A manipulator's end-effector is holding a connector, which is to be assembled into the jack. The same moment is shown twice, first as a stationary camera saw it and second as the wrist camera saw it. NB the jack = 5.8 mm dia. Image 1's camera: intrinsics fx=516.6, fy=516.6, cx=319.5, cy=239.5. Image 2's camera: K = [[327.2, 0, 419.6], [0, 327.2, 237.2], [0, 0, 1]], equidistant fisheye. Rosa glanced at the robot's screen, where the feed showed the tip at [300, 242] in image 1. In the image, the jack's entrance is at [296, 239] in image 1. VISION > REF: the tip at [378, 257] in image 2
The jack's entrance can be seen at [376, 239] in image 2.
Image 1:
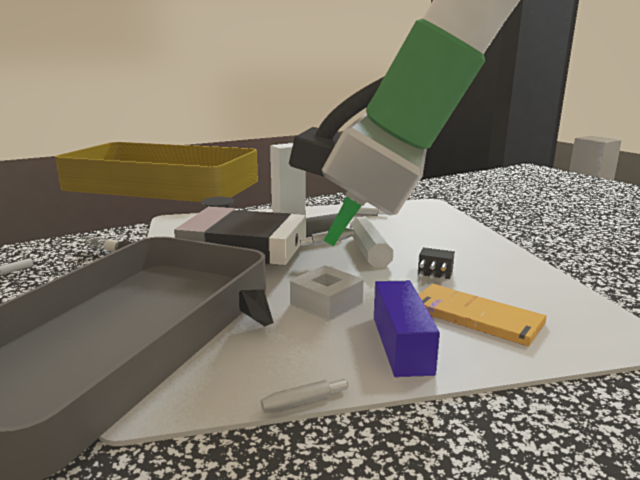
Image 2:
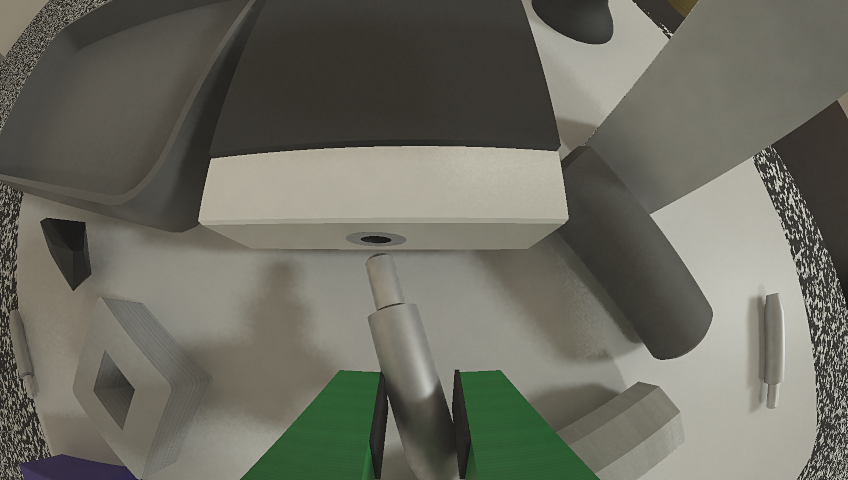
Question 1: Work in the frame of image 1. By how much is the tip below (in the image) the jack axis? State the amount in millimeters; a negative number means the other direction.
2.1
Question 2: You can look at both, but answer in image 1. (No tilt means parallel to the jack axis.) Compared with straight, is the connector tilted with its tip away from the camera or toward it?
It's tilted with its tip toward the camera.
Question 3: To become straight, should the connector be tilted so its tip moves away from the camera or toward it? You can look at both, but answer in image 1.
It should be tilted so its tip moves away from the camera.
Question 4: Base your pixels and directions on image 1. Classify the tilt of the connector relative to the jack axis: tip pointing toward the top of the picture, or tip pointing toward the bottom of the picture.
Down
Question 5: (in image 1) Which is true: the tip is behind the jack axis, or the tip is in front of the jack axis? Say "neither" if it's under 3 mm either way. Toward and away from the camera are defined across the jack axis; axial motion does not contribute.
neither
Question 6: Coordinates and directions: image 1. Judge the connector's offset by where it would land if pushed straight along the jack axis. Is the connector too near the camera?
No
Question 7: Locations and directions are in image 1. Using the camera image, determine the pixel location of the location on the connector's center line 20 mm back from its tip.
[324, 237]
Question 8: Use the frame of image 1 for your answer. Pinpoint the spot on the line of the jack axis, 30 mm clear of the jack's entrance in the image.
[332, 242]
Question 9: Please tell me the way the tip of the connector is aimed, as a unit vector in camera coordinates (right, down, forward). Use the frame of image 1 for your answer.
[-0.98, 0.20, 0.00]
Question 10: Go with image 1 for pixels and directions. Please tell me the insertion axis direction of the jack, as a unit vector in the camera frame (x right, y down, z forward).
[-0.98, -0.07, 0.20]
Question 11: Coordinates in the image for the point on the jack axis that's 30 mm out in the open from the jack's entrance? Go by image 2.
[374, 402]
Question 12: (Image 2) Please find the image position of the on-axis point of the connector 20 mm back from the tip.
[406, 360]
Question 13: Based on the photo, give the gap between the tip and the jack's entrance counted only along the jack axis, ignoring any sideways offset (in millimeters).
3.0 mm
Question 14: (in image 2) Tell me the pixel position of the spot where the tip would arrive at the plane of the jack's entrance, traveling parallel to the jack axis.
[378, 242]
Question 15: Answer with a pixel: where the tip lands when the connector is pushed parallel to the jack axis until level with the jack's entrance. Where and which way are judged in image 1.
[296, 242]
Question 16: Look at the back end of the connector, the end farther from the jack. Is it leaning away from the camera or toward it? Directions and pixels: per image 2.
Toward it
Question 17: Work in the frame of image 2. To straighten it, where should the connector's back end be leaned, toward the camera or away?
It should be leaned away from the camera.
